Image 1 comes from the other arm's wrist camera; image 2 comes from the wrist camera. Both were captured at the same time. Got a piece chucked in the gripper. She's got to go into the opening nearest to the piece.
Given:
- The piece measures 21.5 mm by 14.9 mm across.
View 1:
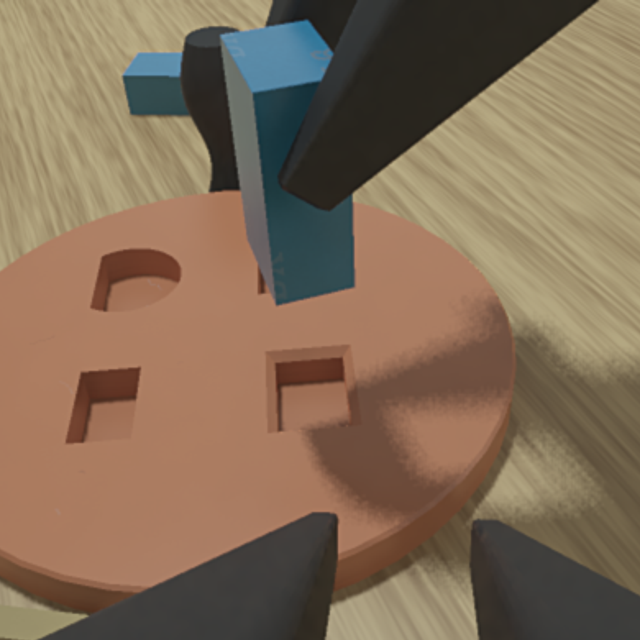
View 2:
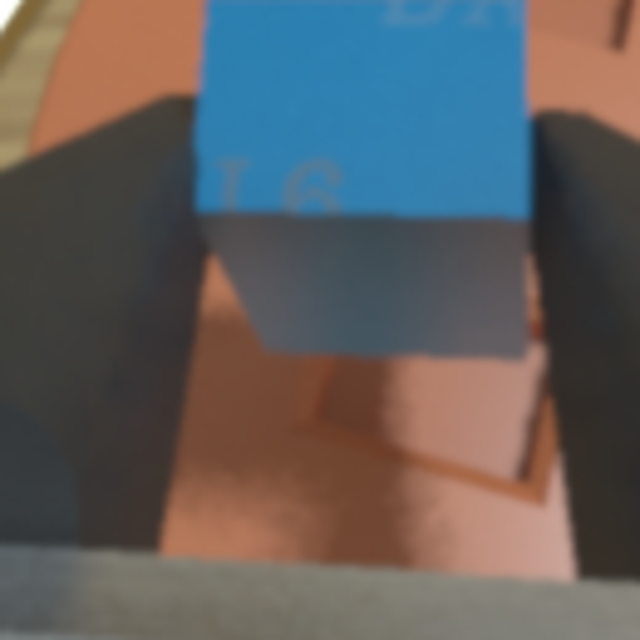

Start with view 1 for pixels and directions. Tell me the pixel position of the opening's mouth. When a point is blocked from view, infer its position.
(311, 386)
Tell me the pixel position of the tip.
(299, 263)
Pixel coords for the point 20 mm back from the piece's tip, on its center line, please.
(291, 169)
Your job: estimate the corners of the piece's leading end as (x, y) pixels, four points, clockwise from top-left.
(247, 239), (320, 224), (355, 288), (276, 306)
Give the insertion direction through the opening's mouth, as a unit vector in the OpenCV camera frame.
[0.04, 0.74, 0.67]
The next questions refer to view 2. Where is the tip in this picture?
(397, 267)
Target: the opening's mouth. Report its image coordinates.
(438, 369)
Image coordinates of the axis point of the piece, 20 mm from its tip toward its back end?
(381, 195)
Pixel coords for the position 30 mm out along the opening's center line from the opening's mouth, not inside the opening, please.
(440, 298)
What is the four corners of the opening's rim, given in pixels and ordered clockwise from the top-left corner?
(352, 264), (564, 324), (529, 481), (310, 415)
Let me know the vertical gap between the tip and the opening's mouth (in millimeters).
35.3
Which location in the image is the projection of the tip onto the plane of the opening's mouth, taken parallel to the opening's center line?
(402, 355)
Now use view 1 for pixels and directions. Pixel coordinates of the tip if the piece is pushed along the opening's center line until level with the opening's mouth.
(310, 398)
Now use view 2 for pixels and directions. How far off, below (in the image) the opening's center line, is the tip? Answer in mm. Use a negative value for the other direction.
-1.4
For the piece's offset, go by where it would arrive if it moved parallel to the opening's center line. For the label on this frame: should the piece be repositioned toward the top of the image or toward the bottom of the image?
Bottom
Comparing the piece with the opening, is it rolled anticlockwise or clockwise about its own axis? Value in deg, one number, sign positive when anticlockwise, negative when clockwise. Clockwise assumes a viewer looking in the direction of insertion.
14
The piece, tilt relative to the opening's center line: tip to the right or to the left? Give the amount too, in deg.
3° right
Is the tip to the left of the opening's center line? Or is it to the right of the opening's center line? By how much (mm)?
3.6 mm left
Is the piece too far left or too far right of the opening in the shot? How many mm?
Left, 3.6 mm
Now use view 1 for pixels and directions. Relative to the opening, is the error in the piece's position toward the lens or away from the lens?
Toward the lens
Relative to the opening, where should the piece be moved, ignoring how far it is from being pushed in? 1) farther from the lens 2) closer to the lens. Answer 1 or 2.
1
